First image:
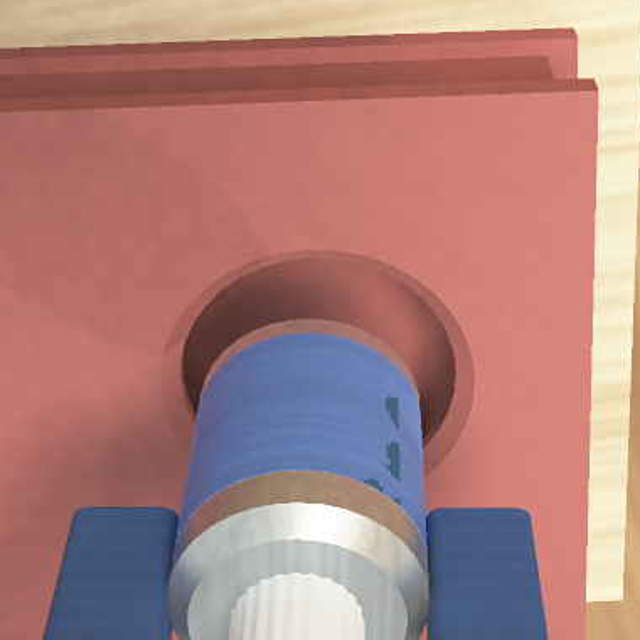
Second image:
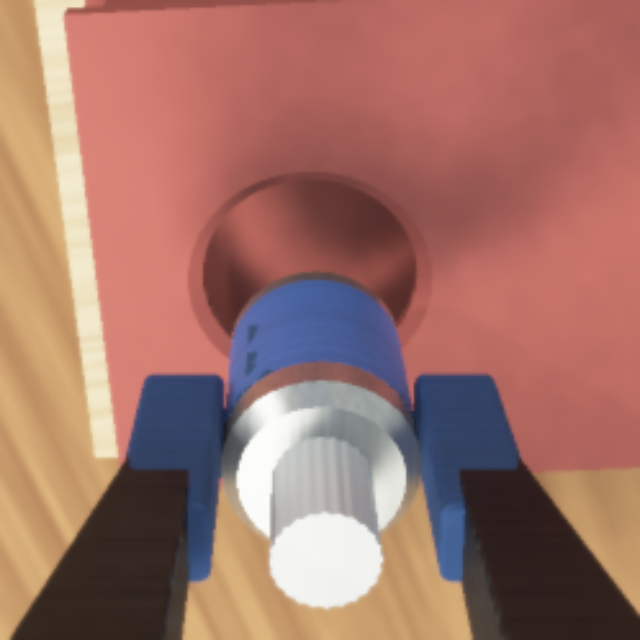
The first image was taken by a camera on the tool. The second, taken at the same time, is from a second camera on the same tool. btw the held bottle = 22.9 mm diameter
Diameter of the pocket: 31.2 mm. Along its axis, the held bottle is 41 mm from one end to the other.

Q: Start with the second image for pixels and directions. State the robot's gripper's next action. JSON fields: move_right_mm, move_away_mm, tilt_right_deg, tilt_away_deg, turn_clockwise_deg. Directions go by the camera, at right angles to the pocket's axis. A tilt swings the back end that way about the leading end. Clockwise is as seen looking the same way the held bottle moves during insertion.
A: {"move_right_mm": -0.3, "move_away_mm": -4.4, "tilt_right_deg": 0, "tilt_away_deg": 3, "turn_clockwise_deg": 0}
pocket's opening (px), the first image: (317,386)
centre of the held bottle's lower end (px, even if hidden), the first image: (311,396)
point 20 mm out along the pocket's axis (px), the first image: (311,513)
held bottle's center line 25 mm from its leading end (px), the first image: (299,585)
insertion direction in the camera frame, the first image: [-0.02, -0.35, 0.94]
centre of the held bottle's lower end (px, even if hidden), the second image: (314,339)
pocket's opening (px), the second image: (310,282)
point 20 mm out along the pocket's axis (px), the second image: (313,368)
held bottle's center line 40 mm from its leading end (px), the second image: (325,554)
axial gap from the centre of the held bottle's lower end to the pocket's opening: 8 mm
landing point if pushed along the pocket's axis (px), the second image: (313,308)
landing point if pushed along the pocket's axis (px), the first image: (313,353)
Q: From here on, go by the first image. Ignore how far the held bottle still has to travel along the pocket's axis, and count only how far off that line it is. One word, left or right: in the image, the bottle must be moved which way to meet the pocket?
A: right
